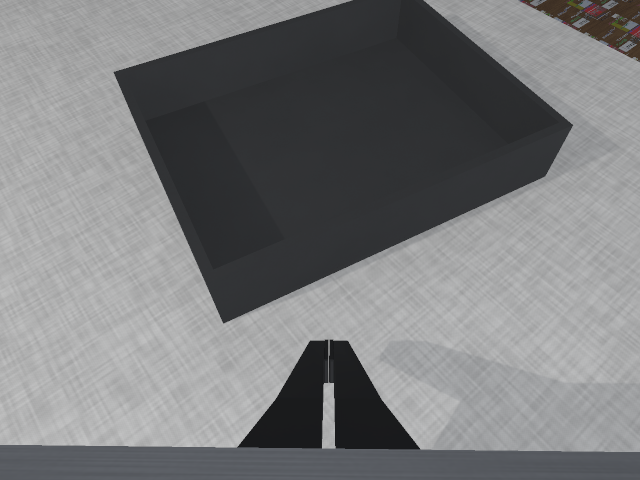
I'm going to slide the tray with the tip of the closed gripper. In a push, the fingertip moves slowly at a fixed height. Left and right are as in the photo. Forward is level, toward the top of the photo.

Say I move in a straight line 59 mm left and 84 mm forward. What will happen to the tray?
It slides, and turns clockwise by about 30° (seen from above).

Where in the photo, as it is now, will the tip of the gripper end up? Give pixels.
[188, 163]

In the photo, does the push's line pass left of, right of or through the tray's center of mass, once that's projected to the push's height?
Left of it
